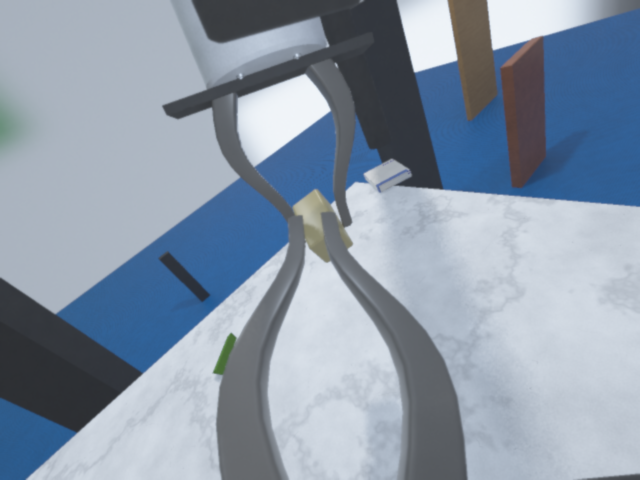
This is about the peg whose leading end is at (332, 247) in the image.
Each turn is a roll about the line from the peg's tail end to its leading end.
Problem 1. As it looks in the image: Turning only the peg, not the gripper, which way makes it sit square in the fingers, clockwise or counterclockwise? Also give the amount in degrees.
Clockwise, 21°
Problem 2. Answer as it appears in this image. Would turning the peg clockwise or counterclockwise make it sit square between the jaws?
Clockwise
